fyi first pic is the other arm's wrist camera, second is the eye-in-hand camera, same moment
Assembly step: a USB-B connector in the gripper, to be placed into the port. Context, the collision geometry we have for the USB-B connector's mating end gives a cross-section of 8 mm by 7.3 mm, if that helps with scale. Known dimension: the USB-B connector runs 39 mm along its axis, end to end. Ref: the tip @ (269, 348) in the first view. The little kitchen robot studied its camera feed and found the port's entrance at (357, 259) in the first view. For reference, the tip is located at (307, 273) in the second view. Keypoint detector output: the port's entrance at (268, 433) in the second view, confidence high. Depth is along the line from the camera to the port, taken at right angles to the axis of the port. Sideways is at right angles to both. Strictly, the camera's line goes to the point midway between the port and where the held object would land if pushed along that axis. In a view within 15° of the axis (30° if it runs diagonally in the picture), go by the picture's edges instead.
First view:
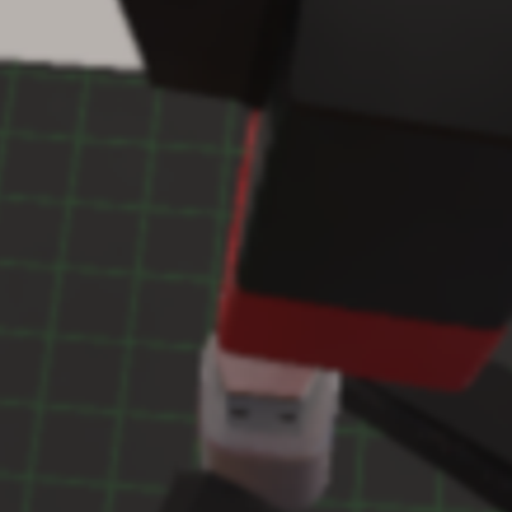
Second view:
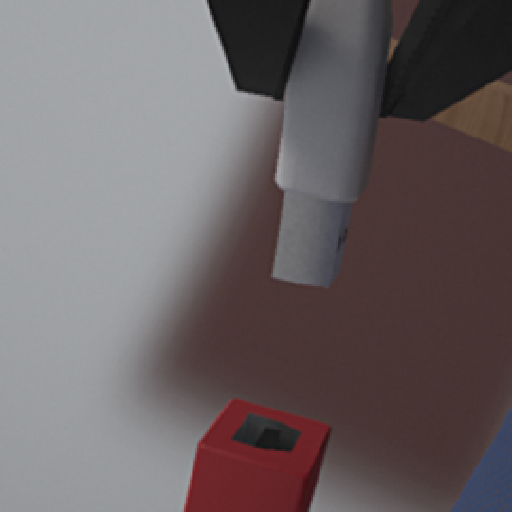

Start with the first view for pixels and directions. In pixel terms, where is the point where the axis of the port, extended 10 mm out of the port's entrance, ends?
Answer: (337, 306)
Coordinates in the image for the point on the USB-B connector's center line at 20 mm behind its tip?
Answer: (268, 412)
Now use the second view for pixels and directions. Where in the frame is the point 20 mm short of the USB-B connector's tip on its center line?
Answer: (331, 124)
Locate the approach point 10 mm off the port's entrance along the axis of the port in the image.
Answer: (283, 368)
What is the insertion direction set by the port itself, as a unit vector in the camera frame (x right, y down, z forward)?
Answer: [-0.15, 0.98, 0.10]
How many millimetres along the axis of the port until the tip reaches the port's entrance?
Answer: 22 mm
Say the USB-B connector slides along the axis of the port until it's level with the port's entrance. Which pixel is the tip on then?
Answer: (274, 423)
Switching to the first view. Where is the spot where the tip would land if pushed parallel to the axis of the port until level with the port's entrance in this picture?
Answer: (303, 250)
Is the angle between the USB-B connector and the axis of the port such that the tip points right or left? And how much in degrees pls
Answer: 5 degrees left
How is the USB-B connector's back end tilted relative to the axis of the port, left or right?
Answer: Right
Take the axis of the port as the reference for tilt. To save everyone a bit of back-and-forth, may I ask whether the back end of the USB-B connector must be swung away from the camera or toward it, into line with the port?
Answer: Toward
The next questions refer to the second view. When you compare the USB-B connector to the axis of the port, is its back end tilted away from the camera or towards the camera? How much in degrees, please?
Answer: 5 degrees towards
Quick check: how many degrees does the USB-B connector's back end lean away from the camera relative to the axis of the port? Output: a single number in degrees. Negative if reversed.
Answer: -5
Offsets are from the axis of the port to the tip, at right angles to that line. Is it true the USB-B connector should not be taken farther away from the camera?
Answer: Yes
